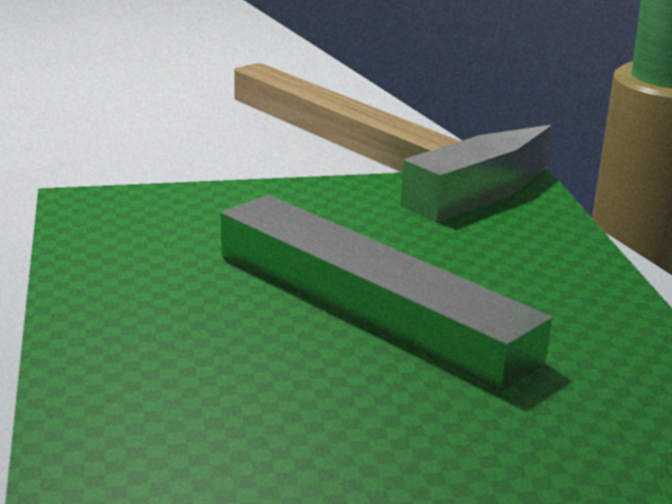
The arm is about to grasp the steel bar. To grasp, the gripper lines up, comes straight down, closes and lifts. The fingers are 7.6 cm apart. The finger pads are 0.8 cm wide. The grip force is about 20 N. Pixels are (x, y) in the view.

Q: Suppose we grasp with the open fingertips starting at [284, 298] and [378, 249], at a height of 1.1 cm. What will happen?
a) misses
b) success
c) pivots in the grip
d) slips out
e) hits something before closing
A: c
